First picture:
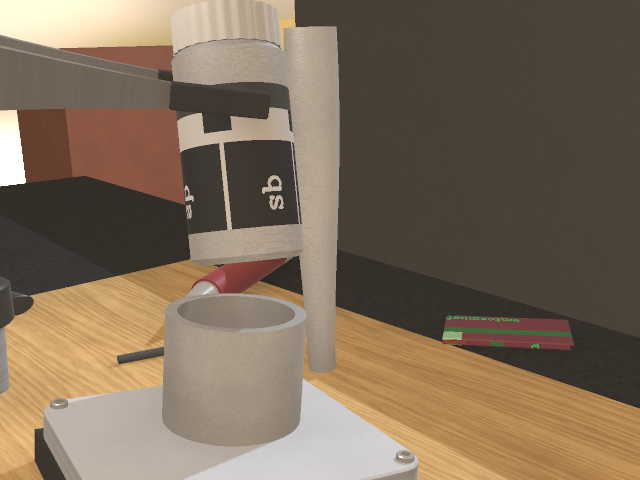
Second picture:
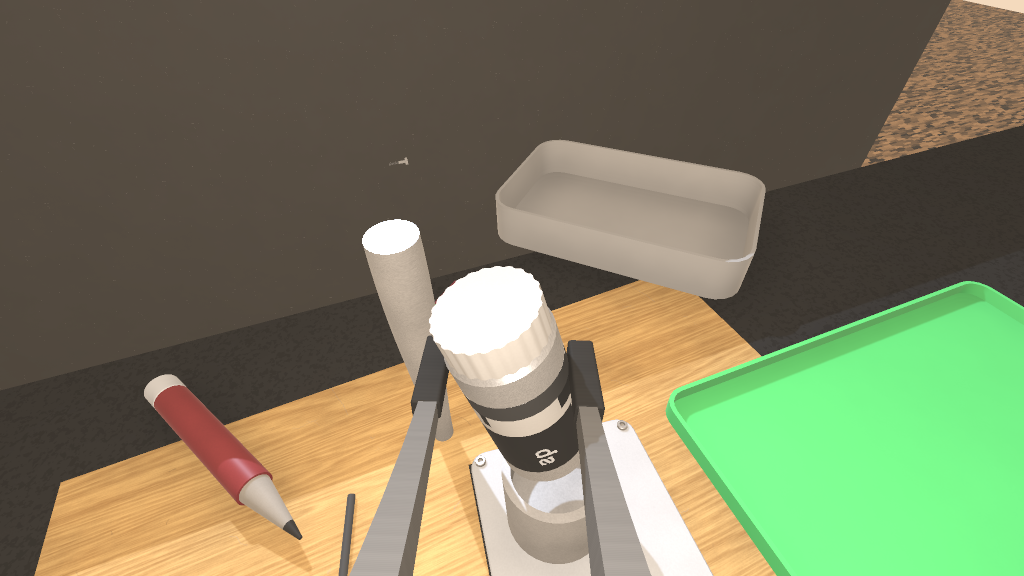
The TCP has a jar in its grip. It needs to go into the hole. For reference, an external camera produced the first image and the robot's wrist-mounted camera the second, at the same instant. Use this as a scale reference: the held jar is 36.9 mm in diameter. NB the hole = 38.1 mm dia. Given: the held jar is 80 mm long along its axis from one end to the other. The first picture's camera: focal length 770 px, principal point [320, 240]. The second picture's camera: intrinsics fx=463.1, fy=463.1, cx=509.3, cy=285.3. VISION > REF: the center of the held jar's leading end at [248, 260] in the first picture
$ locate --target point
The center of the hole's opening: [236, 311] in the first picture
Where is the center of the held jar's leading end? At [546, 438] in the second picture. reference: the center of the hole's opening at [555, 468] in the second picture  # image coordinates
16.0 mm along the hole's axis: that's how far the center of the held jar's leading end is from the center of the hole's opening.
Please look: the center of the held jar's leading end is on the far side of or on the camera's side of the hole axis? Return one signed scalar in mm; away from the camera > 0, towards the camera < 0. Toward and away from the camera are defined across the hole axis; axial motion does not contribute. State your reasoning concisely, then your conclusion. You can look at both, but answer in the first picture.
The first picture: leading end at [248, 260], hole at [236, 311]
The second picture: leading end at [546, 438], hole at [555, 468]
Let g be the gap along the axis, d the offset away from the first picture's camera, and s the offset to the right in the first picture
s ≈ 3.0 mm
In the first picture it looks 16.5 mm out along the axis: 0.96 g + 0.27 d = 16.5
In the second picture it looks -3.5 mm across the axis (right is positive): -0.99 d + 0.15 s = -3.5
Solving: g = 16.1 mm, d = 4.0 mm
=> 4.0
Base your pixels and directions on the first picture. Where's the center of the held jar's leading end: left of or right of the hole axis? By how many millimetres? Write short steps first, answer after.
Leading end at [248, 260], hole at [236, 311]
Gap along the axis ≈ 16.0 mm
Pushed straight in, it lands at [246, 308]
Its miss has a component of 9.3 px right
Scale that way ≈ 3.07 px/mm
Offset = 9.3 / 3.07 = 3.0 mm
=> 3.0 mm right
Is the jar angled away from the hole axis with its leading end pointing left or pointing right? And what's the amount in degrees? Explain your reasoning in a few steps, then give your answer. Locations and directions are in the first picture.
Leading end at [248, 260]
50 mm back along its center line: [233, 108]
If it were straight, that would be at [255, 105]
The difference has a component of 22.5 px left
At about 3.14 px/mm, that's 22.5 / 3.14 = 7.2 mm
Its rear end leans asin(7.2 / 50) = 8° that way, so its leading end points right
=> 8 deg right
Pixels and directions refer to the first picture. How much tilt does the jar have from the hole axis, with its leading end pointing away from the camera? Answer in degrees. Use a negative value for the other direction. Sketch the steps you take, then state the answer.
If it were straight, the jar would be seen about 78° from end-on
It's seen about 89° from end-on
Its rear end leans 89 - 78 = 11° away from the camera, so its leading end points towards the camera
=> -11
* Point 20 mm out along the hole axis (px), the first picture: [239, 250]
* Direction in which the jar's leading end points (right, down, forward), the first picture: [0.10, 1.00, 0.00]
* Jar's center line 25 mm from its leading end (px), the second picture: [531, 405]
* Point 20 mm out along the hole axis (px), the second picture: [555, 440]
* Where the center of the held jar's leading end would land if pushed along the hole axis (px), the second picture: [547, 460]
